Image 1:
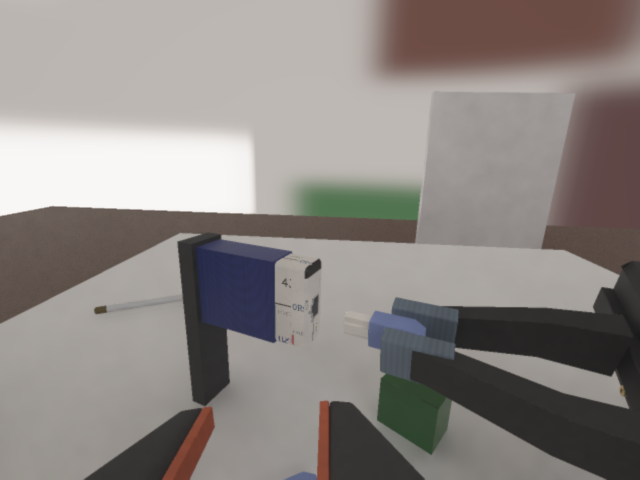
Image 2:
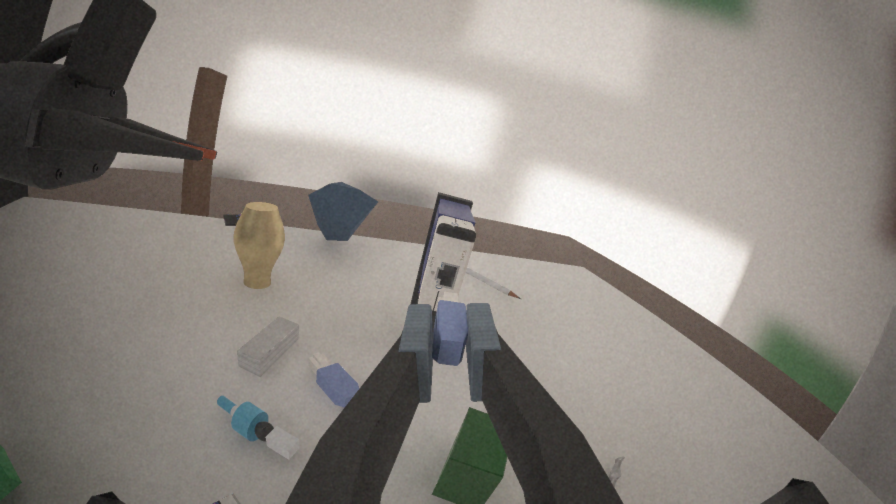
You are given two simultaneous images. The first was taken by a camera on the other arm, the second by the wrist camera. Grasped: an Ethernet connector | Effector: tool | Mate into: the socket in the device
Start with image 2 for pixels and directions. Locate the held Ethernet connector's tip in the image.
(449, 302)
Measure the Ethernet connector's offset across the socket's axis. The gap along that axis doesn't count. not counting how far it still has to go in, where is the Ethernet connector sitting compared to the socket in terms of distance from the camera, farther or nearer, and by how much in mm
farther, 6.8 mm
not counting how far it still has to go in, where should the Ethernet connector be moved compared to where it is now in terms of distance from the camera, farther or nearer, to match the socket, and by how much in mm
nearer, 6.8 mm
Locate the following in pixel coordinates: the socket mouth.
(448, 276)
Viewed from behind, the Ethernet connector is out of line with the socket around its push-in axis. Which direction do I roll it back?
Clockwise
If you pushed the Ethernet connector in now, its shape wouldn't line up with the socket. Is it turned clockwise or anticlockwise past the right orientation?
It's turned anticlockwise past it.
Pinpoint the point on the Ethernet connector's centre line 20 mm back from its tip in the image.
(449, 322)
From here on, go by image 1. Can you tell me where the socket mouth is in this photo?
(315, 306)
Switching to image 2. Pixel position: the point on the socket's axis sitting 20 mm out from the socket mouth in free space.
(448, 291)
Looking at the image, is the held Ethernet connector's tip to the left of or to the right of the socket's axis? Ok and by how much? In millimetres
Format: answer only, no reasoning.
0.1 mm right
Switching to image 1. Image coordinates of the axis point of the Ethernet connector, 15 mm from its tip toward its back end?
(371, 328)
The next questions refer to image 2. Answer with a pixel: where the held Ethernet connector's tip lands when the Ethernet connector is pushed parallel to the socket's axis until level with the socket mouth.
(448, 287)
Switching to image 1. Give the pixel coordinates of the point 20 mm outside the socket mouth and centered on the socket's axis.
(347, 313)
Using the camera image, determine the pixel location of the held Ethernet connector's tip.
(345, 321)
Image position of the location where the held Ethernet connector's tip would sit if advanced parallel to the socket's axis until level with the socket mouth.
(316, 314)
